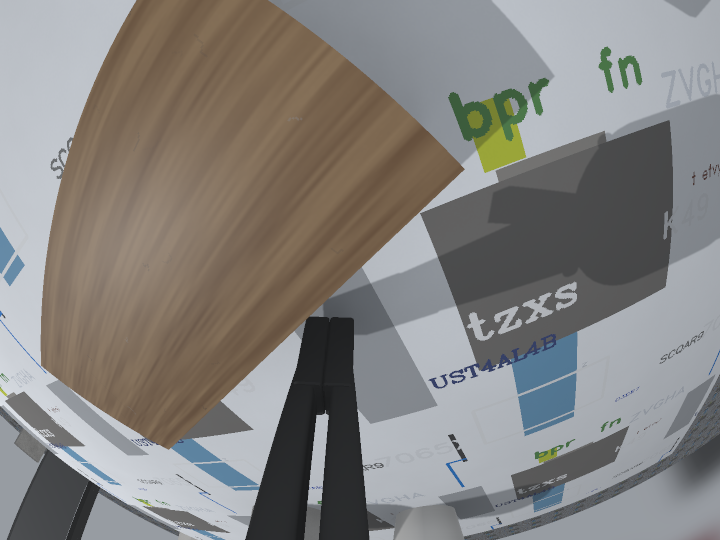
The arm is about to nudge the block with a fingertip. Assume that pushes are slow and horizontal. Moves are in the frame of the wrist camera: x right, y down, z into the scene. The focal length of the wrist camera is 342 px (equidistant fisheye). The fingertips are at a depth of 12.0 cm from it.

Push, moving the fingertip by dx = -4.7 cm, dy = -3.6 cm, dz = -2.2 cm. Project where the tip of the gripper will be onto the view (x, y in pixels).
(179, 228)

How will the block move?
It slides along with almost no turn.

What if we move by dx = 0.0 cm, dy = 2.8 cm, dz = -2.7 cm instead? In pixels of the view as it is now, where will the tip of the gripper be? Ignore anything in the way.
(325, 438)
